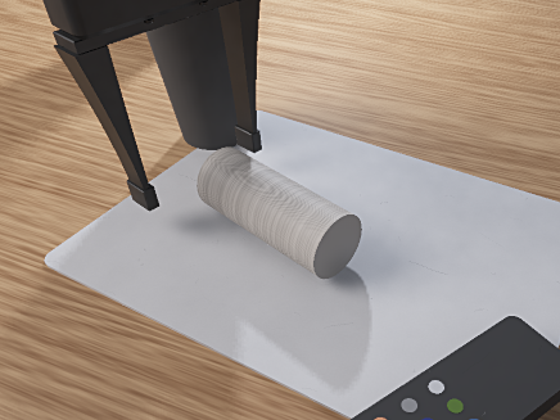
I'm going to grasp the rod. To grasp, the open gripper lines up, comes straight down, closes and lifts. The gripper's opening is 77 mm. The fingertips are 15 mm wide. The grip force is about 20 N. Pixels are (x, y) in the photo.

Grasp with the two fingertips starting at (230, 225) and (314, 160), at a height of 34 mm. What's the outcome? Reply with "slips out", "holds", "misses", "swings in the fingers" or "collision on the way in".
slips out
